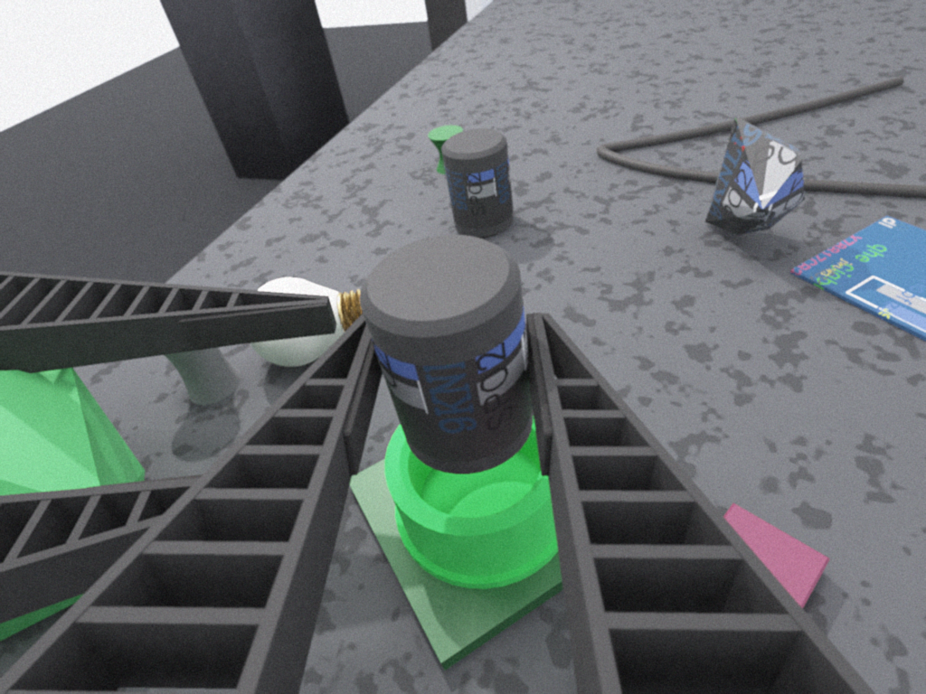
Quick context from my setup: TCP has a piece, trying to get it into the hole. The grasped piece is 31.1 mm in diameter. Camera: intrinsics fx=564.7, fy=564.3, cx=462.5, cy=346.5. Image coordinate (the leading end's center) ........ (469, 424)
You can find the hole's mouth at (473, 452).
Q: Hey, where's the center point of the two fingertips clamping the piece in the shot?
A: (455, 331)
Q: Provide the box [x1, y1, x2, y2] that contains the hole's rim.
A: [406, 400, 542, 513]
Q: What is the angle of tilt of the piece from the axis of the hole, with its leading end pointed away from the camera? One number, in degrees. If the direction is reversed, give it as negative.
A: 0.0
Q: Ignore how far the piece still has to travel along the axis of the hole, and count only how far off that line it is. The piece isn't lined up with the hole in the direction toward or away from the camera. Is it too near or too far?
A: Too near
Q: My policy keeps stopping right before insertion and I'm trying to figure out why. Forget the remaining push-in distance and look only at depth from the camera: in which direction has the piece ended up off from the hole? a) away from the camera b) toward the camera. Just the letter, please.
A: b
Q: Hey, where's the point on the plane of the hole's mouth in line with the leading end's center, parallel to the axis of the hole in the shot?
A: (478, 467)
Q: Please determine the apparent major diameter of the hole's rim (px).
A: 137 px
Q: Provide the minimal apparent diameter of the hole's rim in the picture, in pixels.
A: 111 px
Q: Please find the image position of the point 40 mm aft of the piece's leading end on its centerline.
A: (441, 294)
